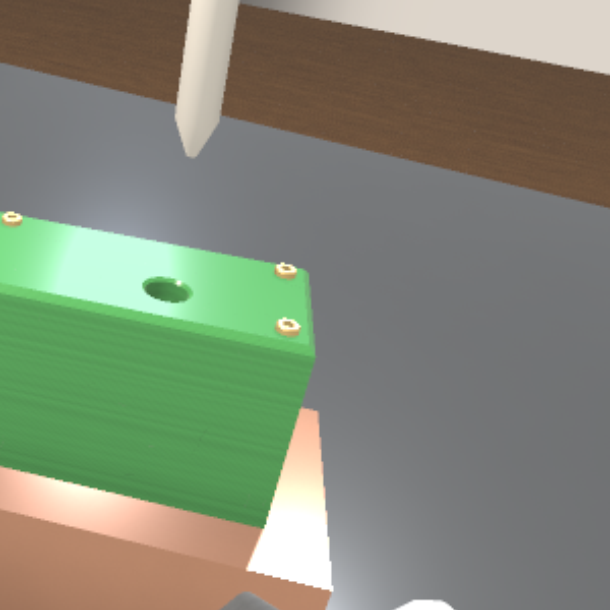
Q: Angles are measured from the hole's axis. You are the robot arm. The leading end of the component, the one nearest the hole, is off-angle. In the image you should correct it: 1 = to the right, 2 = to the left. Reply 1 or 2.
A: 2

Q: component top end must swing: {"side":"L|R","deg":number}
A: {"side":"R","deg":3}

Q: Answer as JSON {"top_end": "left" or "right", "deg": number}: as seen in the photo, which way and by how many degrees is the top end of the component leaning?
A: {"top_end": "left", "deg": 3}
